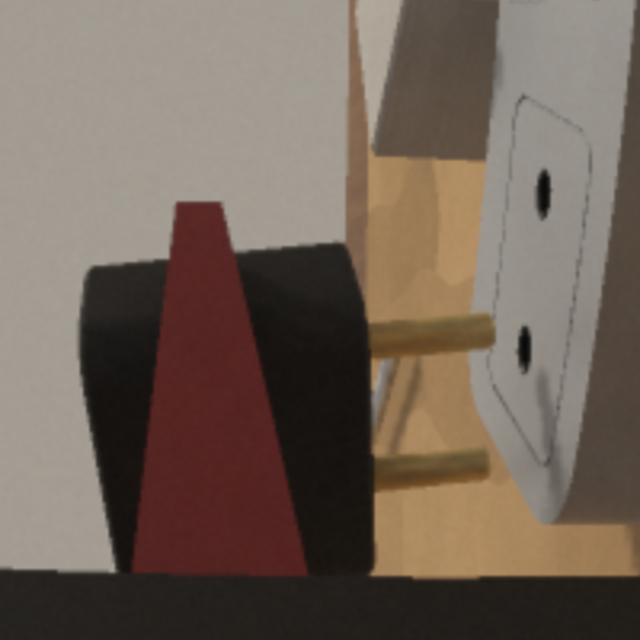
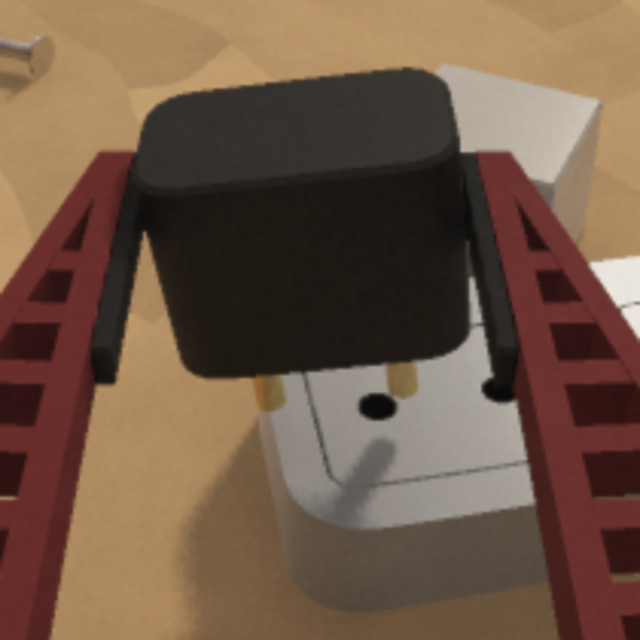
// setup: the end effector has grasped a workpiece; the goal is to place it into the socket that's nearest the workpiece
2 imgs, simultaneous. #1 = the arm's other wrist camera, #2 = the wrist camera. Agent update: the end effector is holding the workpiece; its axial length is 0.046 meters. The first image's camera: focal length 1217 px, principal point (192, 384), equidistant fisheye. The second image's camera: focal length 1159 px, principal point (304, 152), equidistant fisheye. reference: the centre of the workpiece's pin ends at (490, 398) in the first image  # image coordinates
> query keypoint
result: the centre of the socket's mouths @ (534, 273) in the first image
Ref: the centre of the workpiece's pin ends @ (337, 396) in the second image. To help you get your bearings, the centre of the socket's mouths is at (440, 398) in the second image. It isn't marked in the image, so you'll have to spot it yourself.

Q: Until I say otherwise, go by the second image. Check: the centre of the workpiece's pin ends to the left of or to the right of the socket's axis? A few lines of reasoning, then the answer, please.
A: Tip at (337, 396), socket at (440, 398)
Gap along the axis ≈ 3.6 mm
Pushed straight in, it lands at (337, 414)
Its miss has a component of 101.7 px to the left
Scale that way ≈ 6.81 px/mm
Offset = 101.7 / 6.81 = 14.9 mm
So: left

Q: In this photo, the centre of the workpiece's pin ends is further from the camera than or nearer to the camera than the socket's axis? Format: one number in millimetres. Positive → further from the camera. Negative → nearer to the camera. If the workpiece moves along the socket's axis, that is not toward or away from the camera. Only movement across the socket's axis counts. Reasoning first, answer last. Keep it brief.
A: The second image: tip at (337, 396), socket at (440, 398)
The first image: tip at (490, 398), socket at (534, 273)
Let g be the gap along the axis, d the offset away from the second image's camera, and s the offset to the right in the second image
s ≈ -14.9 mm
In the second image it looks -1.3 mm out along the axis: 0.72 g + 0.69 d + 0.04 s = -1.3
In the first image it looks 4.6 mm out along the axis: 0.96 g + 0.25 d - 0.15 s = 4.6
Solving: g = 3.7 mm, d = -4.9 mm
So: -4.9

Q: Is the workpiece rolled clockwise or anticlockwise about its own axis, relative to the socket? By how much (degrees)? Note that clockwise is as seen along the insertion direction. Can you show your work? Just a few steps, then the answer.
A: Across its tip, its midline runs from (257, 404) to (418, 388)
Matched to the socket, that would run from (258, 413) to (415, 379)
So it's rolled about 10° clockwise
So: 10° clockwise

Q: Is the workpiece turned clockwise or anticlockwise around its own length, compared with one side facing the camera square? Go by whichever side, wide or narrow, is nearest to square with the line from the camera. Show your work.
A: Across its tip, its midline runs from (257, 404) to (418, 388)
Square to the camera, that would run from (257, 409) to (417, 383)
So it's rolled about 5° clockwise
So: clockwise

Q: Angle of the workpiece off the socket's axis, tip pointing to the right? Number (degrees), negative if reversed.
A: 7
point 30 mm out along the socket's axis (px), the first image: (278, 264)
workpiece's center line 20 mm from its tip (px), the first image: (325, 415)
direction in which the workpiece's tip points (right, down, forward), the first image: [0.99, -0.10, -0.04]
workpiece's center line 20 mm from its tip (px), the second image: (320, 291)
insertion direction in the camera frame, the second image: [0.00, 0.85, 0.53]
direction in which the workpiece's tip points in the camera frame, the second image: [0.13, 0.83, 0.54]
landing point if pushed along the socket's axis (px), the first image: (519, 399)

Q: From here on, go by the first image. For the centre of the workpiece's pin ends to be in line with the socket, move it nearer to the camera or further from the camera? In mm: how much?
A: 4.8 mm nearer

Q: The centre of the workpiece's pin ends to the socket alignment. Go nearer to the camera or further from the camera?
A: nearer
